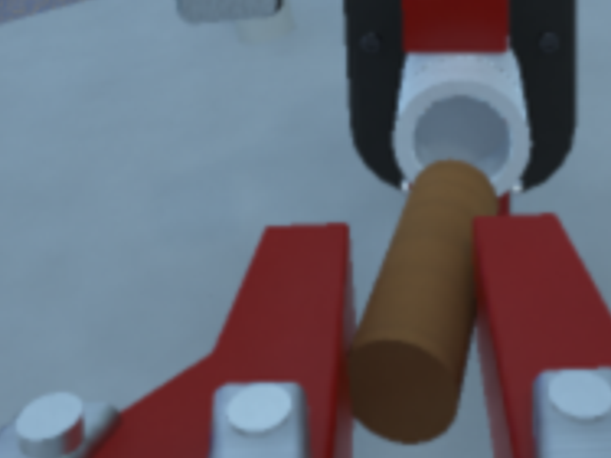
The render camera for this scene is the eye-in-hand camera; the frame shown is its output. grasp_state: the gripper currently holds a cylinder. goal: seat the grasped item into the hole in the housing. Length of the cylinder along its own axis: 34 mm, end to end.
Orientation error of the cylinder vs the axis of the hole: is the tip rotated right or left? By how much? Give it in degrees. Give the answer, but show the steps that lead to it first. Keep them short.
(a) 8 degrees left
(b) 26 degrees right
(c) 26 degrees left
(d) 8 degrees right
Tip at (454, 199)
30 mm back along its center line: (406, 365)
If it were straight, that would be at (452, 365)
The difference has a component of 46.3 px left
At about 10.7 px/mm, that's 46.3 / 10.7 = 4.3 mm
Its rear end leans asin(4.3 / 30) = 8° that way, so its tip points right
Answer: d

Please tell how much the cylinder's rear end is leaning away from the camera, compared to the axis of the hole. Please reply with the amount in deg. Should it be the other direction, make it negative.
1

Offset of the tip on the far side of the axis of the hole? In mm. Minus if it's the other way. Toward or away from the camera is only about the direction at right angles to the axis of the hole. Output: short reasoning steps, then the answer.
Tip at (454, 199), hole at (461, 143)
Gap along the axis ≈ 10.8 mm
Pushed straight in, it lands at (454, 159)
Its miss has a component of 15.6 px away from the camera
Scale that way ≈ 6.73 px/mm
Offset = 15.6 / 6.73 = 2.3 mm
Answer: 2.3
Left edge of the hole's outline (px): (412, 142)
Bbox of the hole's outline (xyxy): [412, 98, 510, 188]
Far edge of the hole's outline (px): (461, 188)
